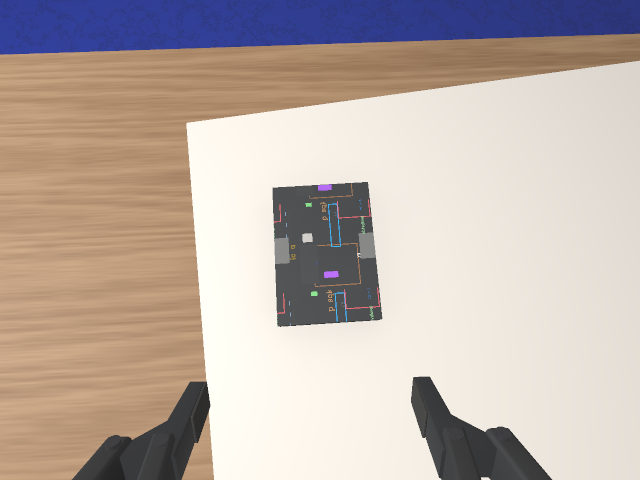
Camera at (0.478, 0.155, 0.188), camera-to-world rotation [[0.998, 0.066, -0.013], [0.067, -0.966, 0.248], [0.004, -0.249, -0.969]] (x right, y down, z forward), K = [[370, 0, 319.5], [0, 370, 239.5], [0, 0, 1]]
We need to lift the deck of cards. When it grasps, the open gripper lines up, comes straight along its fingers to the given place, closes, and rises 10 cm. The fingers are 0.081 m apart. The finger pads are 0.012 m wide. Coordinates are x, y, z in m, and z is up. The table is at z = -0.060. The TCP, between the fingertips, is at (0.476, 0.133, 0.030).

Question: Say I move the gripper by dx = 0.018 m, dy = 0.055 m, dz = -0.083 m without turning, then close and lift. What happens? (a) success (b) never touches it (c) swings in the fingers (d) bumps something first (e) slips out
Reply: d

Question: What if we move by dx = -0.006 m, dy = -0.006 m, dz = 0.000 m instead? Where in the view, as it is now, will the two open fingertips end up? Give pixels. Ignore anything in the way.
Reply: (191, 409) and (396, 405)

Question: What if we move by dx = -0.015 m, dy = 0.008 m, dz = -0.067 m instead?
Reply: (218, 359) and (358, 356)

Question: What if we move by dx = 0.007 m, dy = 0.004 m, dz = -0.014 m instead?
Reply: (234, 380) and (419, 376)

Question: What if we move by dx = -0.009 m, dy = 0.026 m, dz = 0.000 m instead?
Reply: (197, 324) and (391, 320)

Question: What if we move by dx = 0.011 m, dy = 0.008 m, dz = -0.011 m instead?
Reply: (243, 372) and (430, 368)

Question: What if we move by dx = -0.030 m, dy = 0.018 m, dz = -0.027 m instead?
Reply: (168, 340) and (336, 336)

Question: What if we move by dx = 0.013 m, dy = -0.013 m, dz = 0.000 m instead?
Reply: (237, 433) and (445, 428)
